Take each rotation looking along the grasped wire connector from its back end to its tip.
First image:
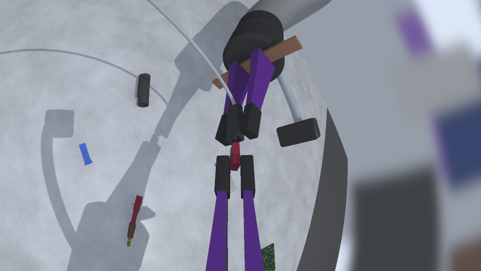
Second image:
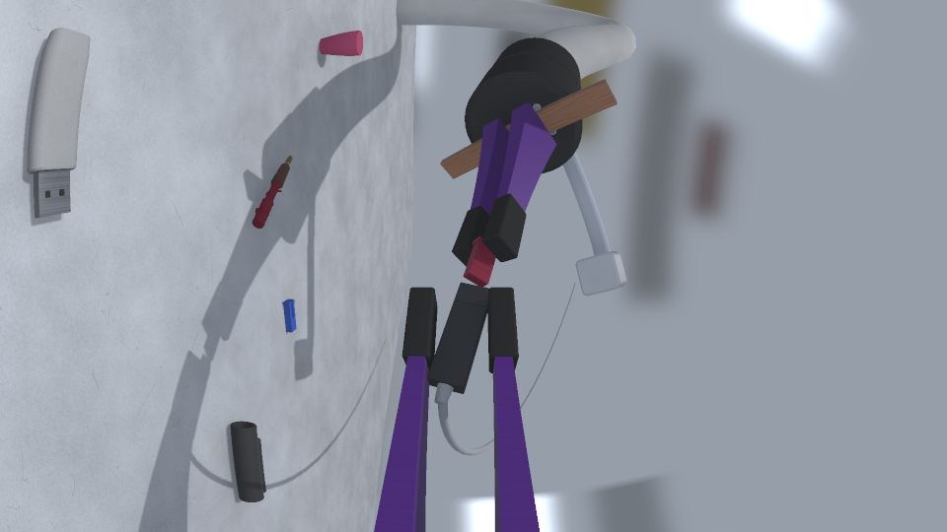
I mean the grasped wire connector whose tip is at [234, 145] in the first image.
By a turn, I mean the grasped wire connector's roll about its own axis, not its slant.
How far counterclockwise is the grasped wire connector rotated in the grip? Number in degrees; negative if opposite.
-18
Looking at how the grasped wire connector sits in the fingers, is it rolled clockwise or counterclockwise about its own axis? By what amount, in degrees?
Clockwise, 18°
